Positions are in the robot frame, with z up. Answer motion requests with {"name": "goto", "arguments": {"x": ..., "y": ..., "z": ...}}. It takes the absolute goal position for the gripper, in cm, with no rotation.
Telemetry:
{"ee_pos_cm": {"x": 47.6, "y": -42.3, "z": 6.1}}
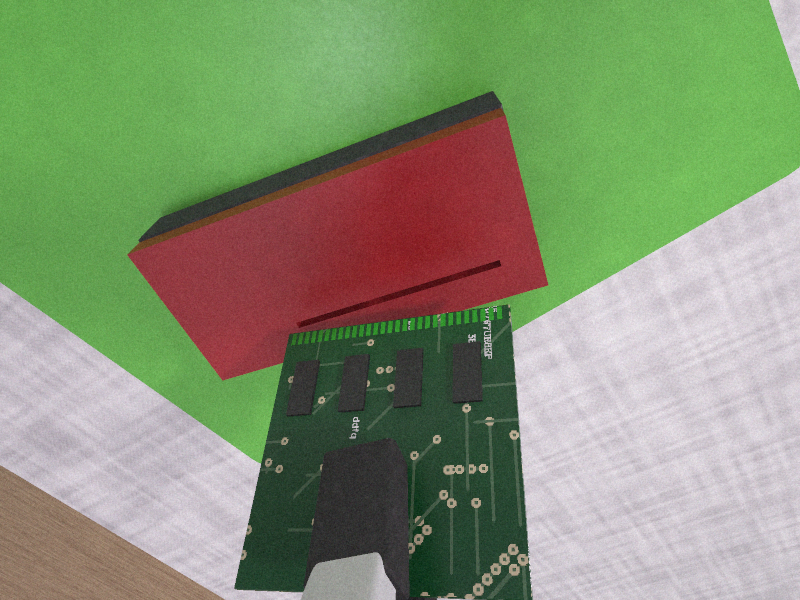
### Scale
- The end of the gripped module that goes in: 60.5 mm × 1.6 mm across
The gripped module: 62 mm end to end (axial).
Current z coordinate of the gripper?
6.1
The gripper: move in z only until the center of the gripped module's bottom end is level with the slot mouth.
{"name": "goto", "arguments": {"x": 47.6, "y": -42.3, "z": 4.9}}
